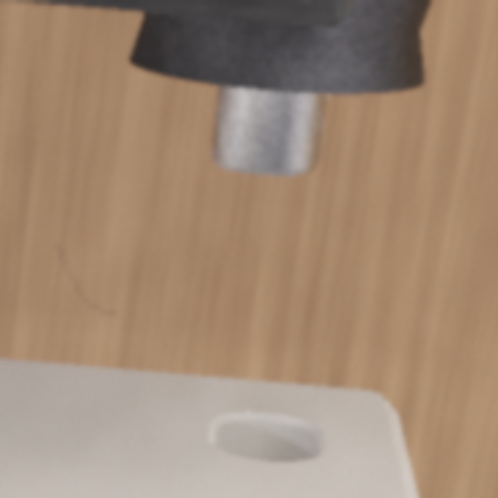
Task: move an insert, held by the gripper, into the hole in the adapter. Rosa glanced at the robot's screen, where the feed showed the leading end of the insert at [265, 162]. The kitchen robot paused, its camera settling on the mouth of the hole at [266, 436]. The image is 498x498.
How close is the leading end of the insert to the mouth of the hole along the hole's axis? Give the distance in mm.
16.3 mm
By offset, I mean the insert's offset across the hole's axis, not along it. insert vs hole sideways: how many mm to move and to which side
2.0 mm, right
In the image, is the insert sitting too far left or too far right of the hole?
Left
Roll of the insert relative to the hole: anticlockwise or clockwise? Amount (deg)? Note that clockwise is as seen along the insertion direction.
Clockwise, 6 degrees
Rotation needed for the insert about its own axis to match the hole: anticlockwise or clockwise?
Anticlockwise
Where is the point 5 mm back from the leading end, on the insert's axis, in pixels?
[275, 70]
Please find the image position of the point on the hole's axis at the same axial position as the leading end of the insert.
[300, 162]
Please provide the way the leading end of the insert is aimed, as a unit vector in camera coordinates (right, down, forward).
[-0.05, 0.90, 0.43]
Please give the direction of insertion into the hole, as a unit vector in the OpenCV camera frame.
[-0.05, 0.90, 0.43]
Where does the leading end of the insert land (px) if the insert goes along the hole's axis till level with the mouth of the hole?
[233, 436]
